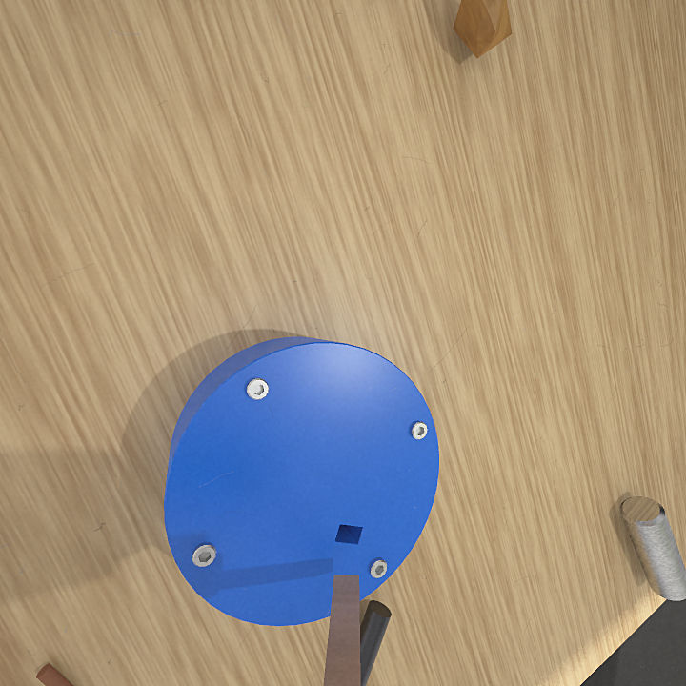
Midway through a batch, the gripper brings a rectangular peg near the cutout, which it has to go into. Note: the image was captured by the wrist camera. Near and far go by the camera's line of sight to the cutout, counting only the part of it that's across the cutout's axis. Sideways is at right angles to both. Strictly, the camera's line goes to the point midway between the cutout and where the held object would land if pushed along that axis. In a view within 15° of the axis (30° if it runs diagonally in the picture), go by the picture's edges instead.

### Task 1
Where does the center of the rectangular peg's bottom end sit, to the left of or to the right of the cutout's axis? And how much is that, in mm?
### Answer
9.1 mm left

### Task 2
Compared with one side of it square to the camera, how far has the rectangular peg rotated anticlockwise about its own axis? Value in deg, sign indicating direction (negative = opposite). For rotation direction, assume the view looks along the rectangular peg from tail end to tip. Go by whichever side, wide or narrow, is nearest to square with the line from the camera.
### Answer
2

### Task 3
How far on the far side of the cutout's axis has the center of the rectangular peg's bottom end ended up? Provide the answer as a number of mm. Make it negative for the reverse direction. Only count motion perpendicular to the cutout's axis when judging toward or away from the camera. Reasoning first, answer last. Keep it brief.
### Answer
Tip at [346, 582], cutout at [349, 534]
Gap along the axis ≈ 9.3 mm
Pushed straight in, it lands at [335, 565]
Its miss has a component of 14.2 px further from the camera
Scale that way ≈ 2.49 px/mm
Offset = 14.2 / 2.49 = 5.7 mm
Final answer: 5.7

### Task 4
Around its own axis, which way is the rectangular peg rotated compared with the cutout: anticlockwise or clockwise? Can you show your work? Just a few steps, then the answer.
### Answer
Across its tip, its midline runs from [334, 582] to [359, 583]
Matched to the cutout, that would run from [334, 578] to [358, 587]
So it's rolled about 18° anticlockwise
Final answer: Anticlockwise

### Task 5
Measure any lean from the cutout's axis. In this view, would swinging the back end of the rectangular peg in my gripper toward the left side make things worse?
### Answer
Yes

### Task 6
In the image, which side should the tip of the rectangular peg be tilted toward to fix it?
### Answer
Left

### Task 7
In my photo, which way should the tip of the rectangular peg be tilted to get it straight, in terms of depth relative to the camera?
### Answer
Toward the camera

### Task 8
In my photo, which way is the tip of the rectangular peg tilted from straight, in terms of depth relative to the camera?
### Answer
Away from the camera

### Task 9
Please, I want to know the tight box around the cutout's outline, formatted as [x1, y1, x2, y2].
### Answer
[335, 524, 363, 544]

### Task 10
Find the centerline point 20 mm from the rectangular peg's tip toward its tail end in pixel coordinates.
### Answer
[344, 630]

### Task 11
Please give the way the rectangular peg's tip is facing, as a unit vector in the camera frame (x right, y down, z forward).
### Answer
[0.04, 0.00, 1.00]

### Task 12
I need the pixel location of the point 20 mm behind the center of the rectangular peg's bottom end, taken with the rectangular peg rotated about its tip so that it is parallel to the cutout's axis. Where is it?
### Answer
[376, 631]
